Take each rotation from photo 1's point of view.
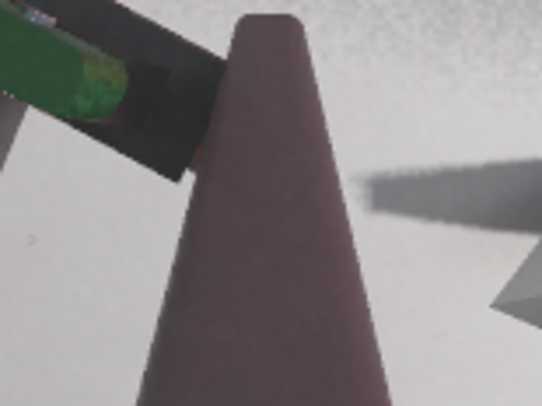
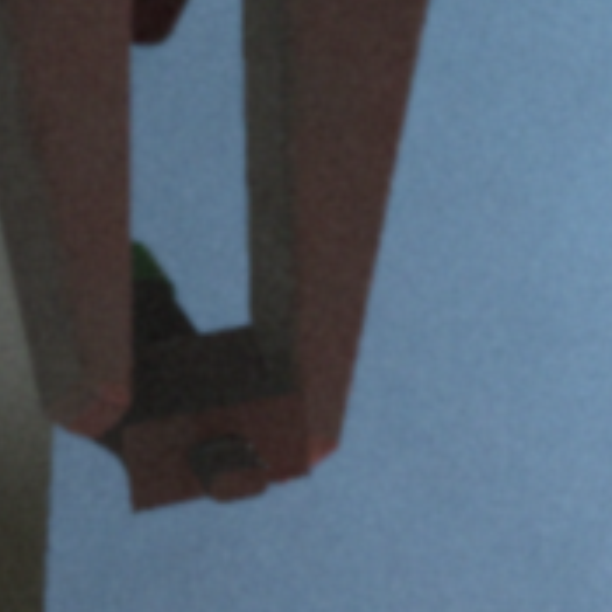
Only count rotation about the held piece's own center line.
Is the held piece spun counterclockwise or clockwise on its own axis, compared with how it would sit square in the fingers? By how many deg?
clockwise, 27.9°
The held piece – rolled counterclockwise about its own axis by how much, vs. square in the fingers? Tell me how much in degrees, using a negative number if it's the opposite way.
-27.9
